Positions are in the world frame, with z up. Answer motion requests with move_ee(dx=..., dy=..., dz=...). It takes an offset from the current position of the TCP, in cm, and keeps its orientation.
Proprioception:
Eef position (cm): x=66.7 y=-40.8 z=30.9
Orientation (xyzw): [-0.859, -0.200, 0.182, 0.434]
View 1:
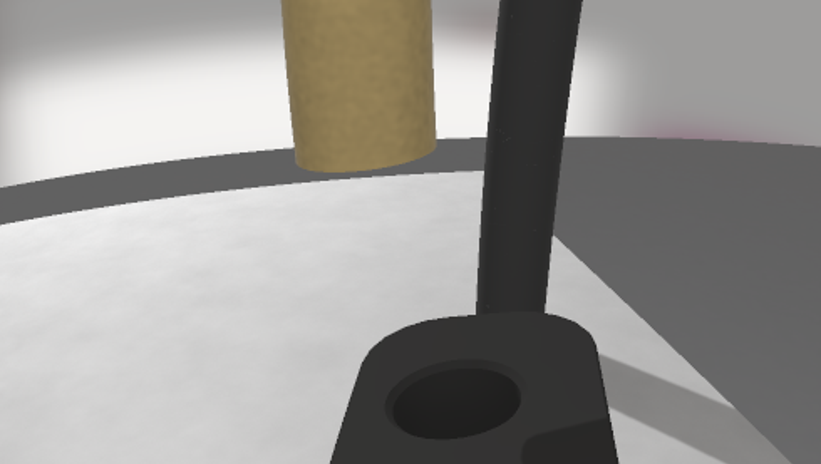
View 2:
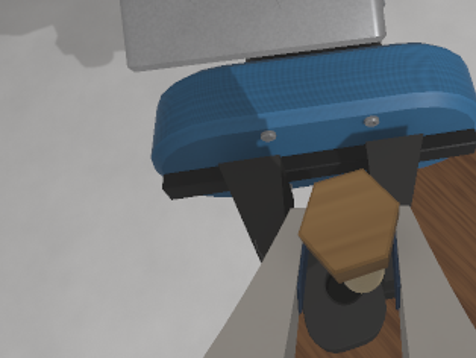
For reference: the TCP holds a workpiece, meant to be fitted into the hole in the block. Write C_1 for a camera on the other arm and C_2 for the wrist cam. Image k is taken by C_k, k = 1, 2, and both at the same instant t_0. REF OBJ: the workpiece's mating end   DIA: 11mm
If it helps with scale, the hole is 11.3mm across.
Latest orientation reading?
[-0.859, -0.200, 0.182, 0.434]
